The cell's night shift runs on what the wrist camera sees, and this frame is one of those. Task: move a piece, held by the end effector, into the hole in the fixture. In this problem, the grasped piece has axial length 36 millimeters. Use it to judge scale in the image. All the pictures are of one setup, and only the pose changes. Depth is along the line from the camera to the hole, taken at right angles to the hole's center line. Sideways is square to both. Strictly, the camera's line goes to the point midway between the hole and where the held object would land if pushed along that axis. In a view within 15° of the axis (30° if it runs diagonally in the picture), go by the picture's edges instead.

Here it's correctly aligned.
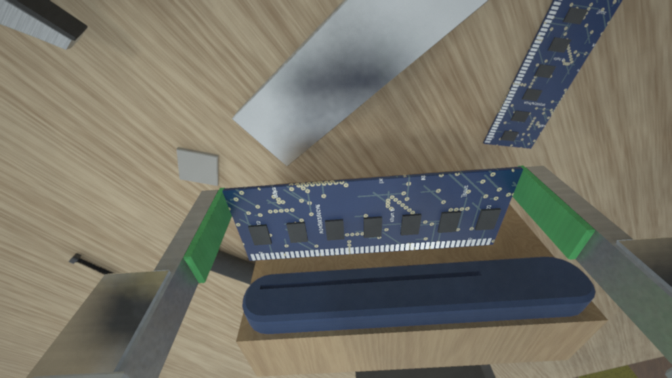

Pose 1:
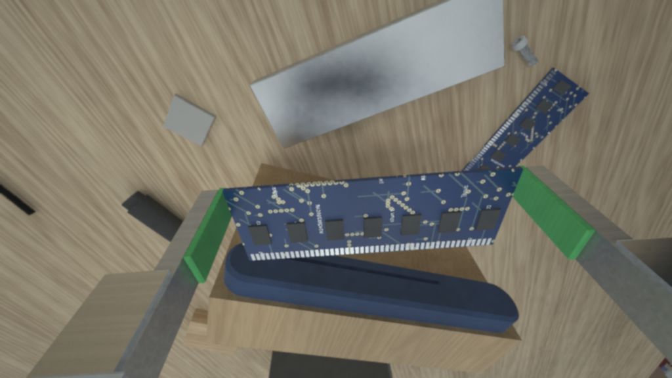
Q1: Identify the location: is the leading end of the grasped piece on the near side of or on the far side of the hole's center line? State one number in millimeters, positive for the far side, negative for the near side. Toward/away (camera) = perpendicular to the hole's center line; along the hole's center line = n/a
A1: -10
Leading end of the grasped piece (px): (369, 251)
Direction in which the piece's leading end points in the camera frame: [0.07, 0.80, 0.60]
